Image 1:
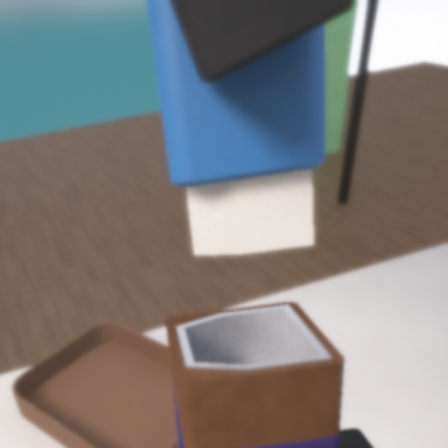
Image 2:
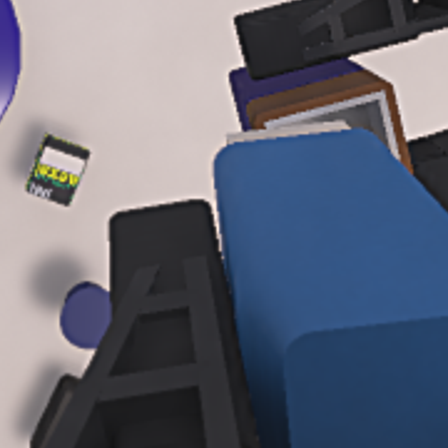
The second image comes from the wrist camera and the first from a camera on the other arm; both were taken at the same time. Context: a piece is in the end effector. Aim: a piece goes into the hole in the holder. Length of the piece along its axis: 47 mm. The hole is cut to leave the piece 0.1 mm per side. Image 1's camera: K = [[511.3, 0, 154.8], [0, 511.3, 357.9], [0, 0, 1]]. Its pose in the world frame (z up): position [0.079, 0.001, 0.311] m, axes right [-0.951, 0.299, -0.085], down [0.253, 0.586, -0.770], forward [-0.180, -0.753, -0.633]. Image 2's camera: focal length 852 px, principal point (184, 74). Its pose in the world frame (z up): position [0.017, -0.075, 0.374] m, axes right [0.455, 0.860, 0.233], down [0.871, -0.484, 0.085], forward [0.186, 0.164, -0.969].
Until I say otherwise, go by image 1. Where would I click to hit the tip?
(248, 239)
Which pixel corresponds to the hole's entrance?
(244, 336)
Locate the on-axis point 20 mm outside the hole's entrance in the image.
(238, 164)
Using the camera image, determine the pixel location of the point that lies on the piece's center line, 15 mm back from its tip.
(238, 109)
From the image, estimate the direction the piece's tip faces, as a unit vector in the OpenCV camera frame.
[0.15, 0.88, 0.44]
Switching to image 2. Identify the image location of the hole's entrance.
(338, 163)
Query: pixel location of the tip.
(289, 181)
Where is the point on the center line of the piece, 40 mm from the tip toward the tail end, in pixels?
(370, 355)
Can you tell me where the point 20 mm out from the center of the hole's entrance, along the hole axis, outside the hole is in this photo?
(378, 210)
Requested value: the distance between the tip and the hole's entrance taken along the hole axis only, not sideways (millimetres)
9.9 mm
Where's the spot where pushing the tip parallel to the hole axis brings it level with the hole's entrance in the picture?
(277, 160)
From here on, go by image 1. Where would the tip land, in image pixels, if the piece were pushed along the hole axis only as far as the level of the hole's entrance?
(250, 311)
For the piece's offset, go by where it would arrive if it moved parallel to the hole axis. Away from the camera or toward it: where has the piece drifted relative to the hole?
Away from it
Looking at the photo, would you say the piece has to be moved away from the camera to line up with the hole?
No
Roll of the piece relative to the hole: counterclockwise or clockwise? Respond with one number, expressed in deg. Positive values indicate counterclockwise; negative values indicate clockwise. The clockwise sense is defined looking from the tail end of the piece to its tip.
-8
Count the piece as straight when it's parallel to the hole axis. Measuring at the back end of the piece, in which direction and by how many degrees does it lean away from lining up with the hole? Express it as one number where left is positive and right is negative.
+3°
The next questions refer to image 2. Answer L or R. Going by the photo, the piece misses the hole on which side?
L
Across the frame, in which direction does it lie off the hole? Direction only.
left
